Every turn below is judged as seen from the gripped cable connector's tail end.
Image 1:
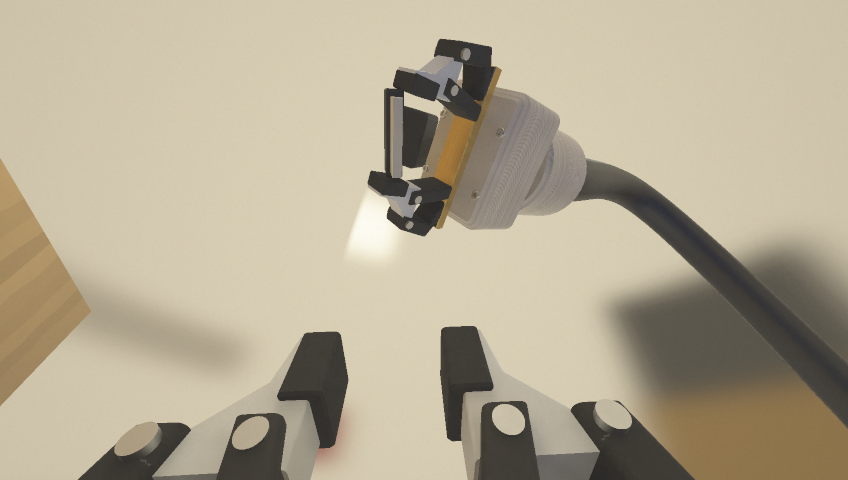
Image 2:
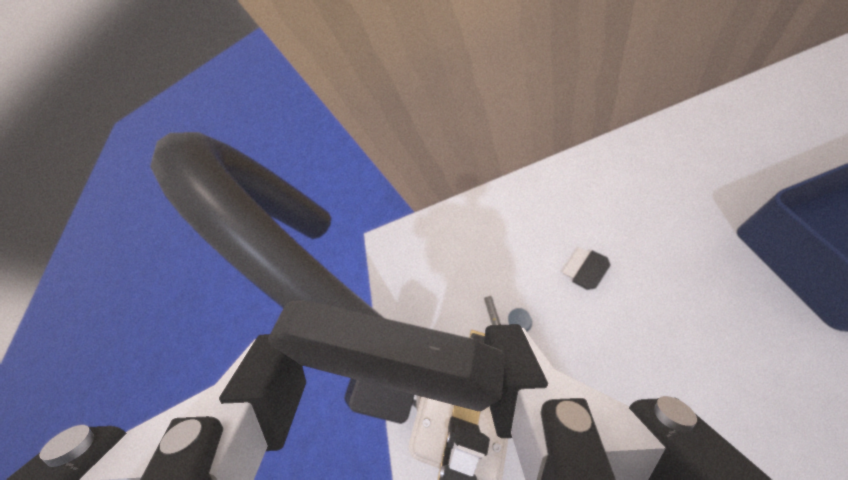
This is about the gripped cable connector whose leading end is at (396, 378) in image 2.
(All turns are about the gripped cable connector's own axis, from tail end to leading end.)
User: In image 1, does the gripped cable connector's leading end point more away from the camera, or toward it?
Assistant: Toward

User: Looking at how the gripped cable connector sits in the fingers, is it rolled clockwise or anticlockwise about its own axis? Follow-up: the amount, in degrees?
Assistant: 16° clockwise

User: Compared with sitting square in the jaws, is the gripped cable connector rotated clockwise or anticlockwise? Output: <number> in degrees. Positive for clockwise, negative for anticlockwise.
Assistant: 16
